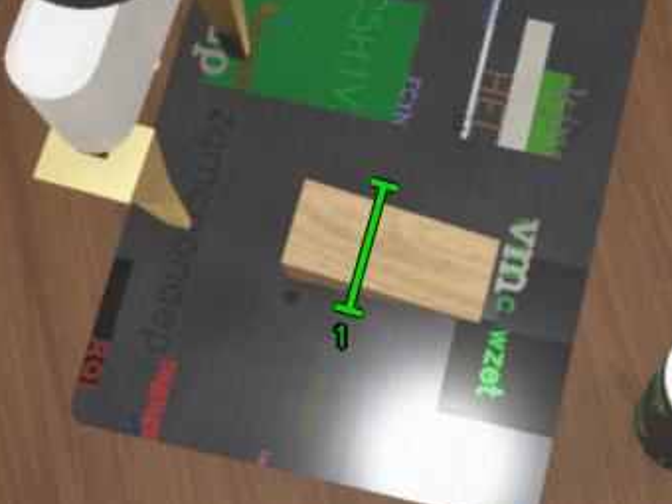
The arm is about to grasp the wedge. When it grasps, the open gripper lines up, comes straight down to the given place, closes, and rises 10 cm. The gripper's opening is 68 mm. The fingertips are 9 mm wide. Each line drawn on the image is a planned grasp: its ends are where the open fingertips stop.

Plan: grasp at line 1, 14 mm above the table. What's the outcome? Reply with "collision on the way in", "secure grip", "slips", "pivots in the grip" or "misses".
secure grip
